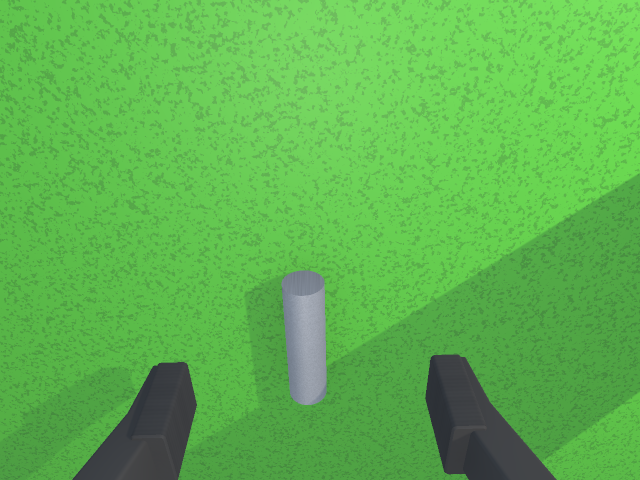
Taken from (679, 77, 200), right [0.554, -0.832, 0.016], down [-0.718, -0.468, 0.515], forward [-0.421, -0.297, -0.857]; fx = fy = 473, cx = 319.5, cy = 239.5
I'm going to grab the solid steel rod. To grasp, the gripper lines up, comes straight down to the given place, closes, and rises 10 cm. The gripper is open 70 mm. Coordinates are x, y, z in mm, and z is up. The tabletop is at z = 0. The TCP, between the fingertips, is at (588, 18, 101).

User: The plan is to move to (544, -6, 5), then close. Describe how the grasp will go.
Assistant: It's held firmly, and lifts cleanly.

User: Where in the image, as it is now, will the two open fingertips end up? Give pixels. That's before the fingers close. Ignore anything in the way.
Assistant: (237, 308) and (370, 305)

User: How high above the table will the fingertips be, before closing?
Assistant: 5 mm

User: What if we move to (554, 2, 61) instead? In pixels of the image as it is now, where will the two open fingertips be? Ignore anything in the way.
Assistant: (213, 372) and (384, 367)

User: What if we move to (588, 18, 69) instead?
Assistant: (211, 316) and (408, 310)
